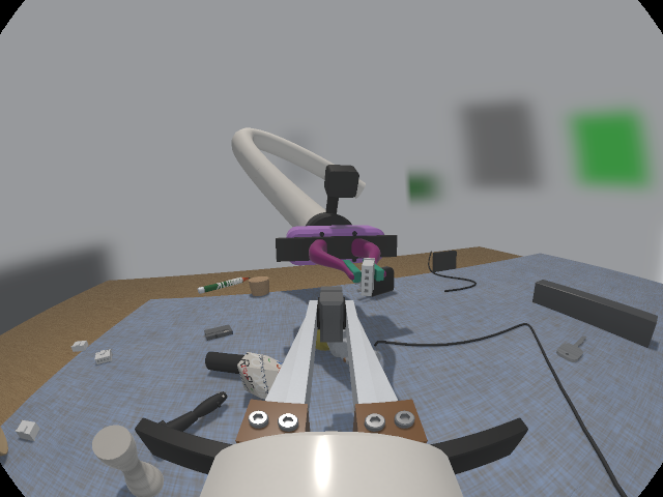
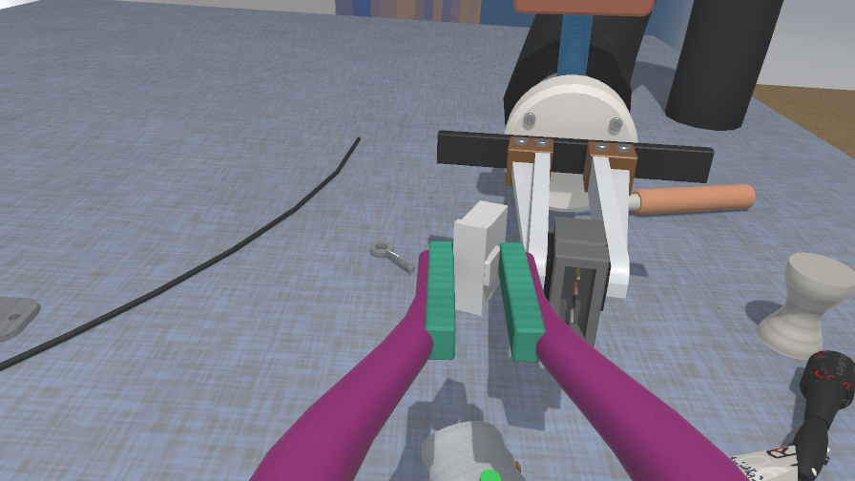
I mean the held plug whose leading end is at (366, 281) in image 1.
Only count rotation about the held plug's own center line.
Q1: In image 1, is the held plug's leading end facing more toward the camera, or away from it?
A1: Toward

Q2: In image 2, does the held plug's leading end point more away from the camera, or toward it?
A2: Away

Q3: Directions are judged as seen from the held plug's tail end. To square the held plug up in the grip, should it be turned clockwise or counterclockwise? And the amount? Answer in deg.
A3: 0°
